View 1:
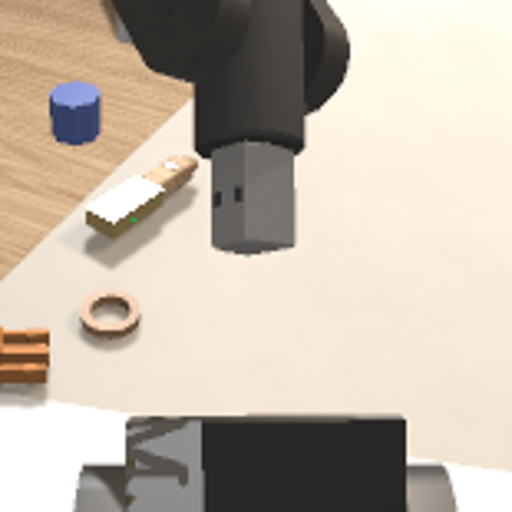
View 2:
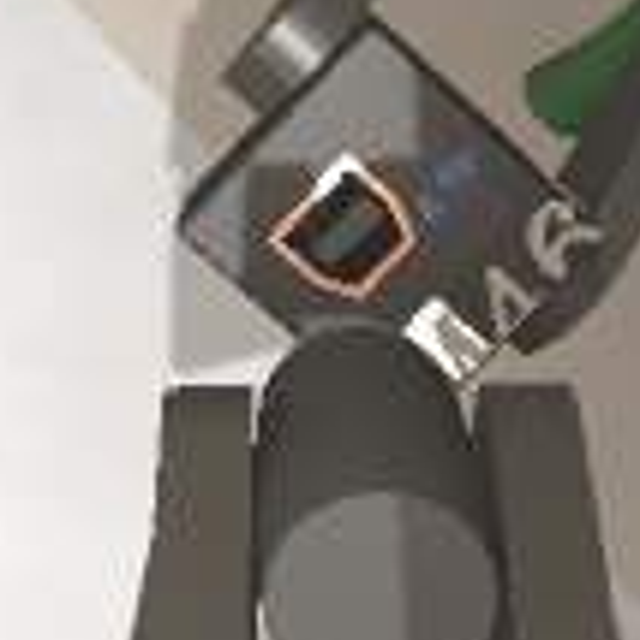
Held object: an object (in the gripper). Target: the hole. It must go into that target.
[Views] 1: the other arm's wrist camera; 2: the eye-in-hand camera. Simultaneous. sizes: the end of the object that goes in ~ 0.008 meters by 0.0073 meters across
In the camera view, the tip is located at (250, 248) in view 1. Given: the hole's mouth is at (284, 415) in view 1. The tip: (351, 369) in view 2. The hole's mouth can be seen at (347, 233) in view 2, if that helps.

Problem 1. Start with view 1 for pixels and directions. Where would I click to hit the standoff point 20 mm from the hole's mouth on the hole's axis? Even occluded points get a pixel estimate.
(282, 239)

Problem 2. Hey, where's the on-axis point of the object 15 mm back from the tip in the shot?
(248, 127)

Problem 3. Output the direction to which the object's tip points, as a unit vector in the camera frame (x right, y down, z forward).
[0.01, 1.00, -0.07]

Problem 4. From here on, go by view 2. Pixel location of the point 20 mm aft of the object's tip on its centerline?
(363, 465)

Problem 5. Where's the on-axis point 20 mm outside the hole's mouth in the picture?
(357, 295)

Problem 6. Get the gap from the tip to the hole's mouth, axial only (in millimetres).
19.8

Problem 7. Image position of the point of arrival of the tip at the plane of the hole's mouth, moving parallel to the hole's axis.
(342, 299)

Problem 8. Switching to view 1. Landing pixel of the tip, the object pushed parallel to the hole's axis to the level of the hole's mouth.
(251, 415)

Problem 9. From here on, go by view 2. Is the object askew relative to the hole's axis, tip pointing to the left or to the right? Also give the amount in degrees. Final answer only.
0°

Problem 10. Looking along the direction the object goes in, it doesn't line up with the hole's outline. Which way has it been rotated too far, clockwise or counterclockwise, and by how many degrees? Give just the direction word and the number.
counterclockwise 43

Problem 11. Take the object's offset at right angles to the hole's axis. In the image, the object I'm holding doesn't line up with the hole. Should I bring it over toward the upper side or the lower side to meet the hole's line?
upper

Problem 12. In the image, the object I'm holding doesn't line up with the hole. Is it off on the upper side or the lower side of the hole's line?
lower

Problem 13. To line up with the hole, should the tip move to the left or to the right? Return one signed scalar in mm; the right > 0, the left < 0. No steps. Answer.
0.4

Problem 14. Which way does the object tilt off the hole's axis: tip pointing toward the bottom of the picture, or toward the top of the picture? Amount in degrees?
0°

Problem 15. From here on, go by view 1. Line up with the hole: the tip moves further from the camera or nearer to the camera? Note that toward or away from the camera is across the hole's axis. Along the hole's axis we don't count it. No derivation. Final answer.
nearer

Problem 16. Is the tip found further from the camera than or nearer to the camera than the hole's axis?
further
